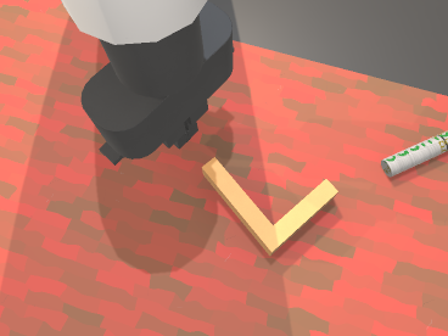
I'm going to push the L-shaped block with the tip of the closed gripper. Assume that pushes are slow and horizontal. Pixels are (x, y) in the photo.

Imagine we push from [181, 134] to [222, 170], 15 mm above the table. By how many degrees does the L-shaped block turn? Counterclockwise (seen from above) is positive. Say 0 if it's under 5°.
0
